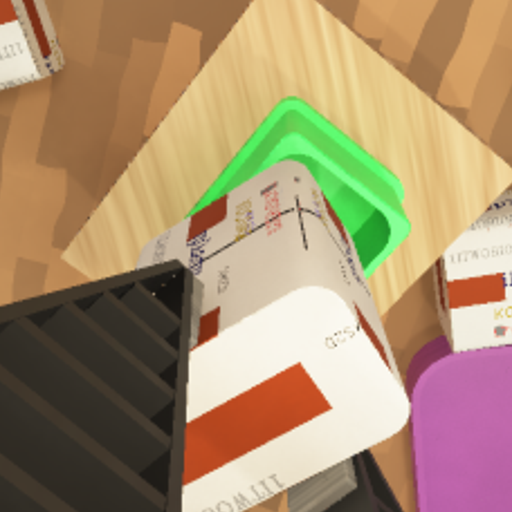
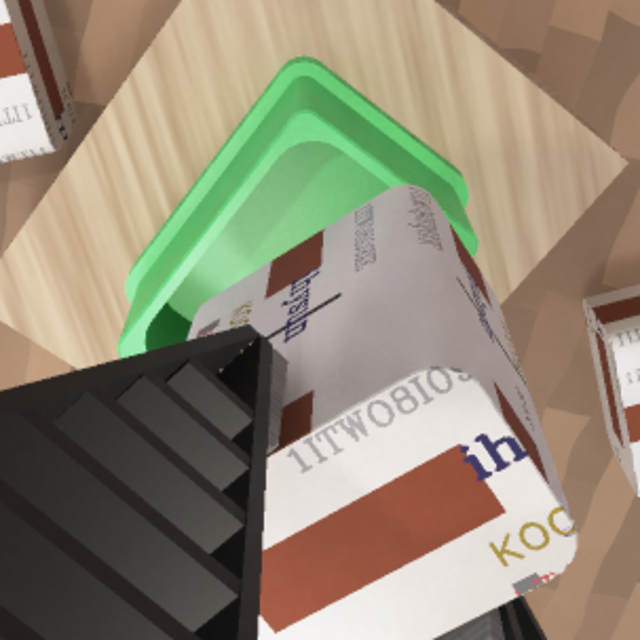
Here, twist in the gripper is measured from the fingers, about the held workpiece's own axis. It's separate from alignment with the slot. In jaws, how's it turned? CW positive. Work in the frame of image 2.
+11°
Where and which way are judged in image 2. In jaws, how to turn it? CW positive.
-11°
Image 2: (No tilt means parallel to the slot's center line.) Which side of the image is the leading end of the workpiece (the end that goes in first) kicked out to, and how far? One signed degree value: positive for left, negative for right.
-3°
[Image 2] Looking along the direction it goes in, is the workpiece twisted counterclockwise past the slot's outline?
No.
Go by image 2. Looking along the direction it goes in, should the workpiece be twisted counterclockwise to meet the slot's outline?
Yes.
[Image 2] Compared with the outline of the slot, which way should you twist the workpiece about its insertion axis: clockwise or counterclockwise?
Twist it counterclockwise.
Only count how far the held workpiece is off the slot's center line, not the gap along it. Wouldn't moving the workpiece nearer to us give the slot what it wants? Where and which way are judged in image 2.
Yes
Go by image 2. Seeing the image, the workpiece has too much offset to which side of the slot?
The right
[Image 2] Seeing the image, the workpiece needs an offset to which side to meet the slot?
The left
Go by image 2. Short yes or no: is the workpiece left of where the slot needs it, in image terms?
No
